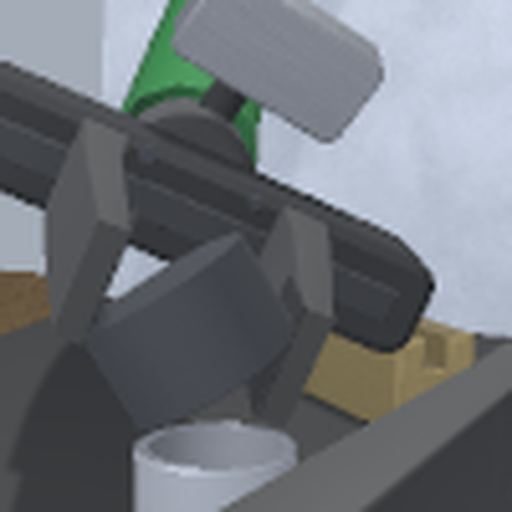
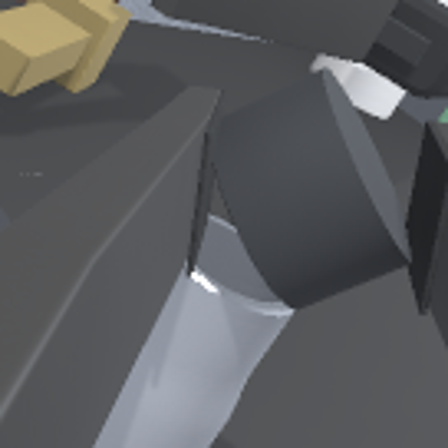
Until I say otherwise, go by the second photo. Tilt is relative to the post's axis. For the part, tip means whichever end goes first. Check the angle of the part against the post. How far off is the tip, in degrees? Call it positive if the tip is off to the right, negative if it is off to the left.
-31.3°
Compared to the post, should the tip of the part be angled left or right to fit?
Right.
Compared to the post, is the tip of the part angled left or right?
Left.
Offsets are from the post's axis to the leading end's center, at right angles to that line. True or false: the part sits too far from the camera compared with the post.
False
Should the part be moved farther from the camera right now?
Yes
